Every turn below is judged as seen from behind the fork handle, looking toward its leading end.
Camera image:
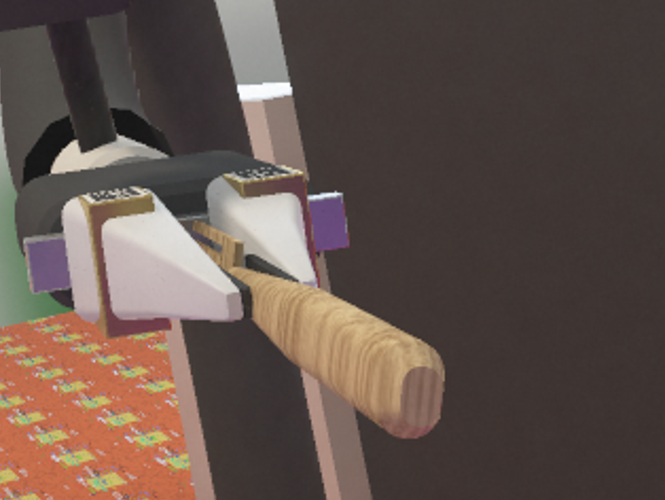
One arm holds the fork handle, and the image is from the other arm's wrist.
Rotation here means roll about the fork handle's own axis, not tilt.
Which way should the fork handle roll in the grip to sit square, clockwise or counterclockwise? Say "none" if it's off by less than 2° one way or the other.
clockwise
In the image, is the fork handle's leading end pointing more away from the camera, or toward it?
toward
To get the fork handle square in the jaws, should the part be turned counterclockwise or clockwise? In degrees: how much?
clockwise, 15.1°
